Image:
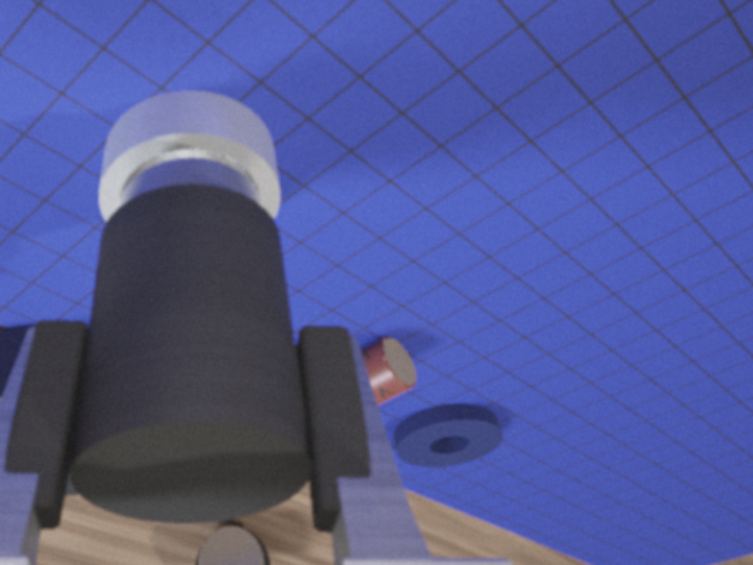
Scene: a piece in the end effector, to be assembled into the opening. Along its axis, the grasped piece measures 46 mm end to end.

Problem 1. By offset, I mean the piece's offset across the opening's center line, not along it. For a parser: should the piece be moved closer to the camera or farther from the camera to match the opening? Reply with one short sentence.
It should be moved farther from the camera.
